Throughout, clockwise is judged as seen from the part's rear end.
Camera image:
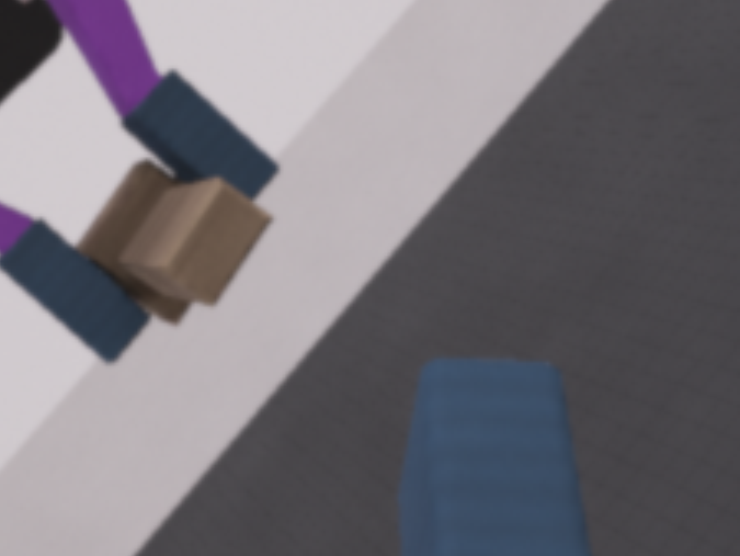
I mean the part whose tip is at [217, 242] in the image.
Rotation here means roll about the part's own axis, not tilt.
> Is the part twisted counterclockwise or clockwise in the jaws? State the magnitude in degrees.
Clockwise, 6 deg
